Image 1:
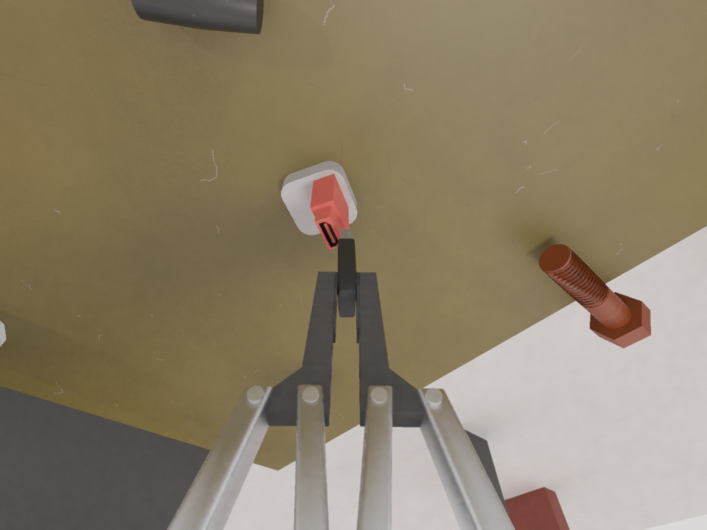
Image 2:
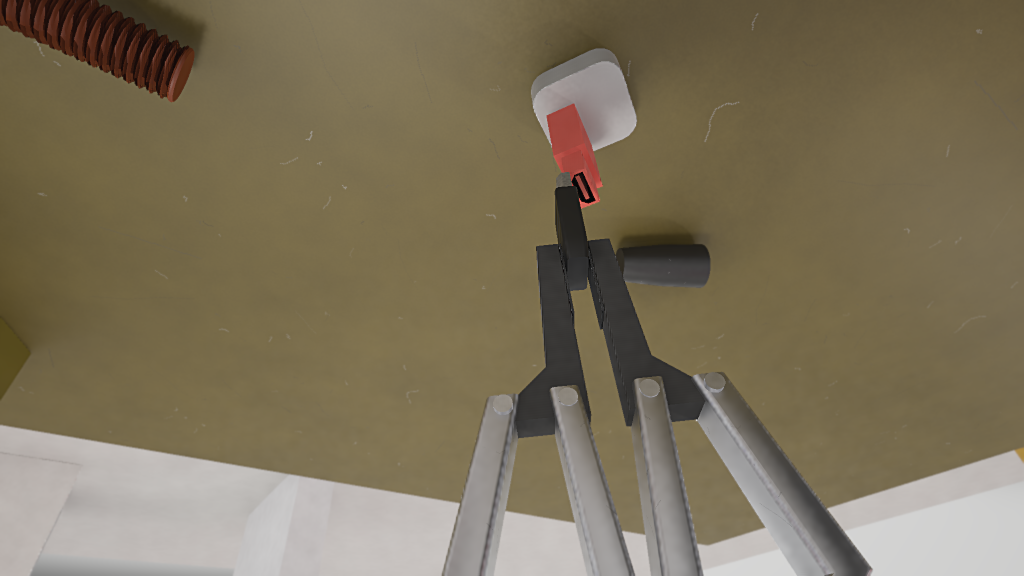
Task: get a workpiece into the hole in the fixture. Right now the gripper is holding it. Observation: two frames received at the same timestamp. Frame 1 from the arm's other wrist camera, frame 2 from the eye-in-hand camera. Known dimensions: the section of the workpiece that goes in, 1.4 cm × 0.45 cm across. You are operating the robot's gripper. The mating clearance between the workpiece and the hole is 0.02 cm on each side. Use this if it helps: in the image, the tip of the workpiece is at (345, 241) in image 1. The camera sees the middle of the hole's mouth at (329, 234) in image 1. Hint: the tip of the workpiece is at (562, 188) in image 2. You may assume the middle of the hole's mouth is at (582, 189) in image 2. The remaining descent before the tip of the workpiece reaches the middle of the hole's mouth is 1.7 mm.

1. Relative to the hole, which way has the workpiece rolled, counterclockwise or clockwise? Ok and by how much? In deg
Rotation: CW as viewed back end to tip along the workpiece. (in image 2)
clockwise, 21.1°
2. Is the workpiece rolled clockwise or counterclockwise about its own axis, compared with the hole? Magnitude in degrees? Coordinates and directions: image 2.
clockwise, 21.1°
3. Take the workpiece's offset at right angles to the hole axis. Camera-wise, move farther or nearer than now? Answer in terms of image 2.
Farther
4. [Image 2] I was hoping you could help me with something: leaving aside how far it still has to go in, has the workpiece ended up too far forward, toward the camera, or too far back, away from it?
forward
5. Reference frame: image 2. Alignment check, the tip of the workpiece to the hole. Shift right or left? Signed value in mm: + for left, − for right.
-6.7
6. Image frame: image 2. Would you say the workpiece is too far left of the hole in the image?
Yes
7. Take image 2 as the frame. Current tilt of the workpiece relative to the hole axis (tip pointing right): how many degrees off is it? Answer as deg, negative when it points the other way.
+0.4
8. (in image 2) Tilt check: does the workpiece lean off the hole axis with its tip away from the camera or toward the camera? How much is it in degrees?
0.0°
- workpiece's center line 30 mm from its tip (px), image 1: (346, 287)
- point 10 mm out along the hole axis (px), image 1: (329, 248)
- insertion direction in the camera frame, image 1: [-0.02, -0.65, 0.76]
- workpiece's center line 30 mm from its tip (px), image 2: (573, 251)
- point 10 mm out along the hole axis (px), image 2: (587, 208)
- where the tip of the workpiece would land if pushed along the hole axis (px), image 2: (561, 185)
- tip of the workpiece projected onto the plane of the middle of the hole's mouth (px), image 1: (345, 238)
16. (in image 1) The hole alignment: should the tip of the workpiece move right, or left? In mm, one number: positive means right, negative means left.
-7.3
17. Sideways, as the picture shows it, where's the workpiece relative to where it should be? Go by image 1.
Too far right
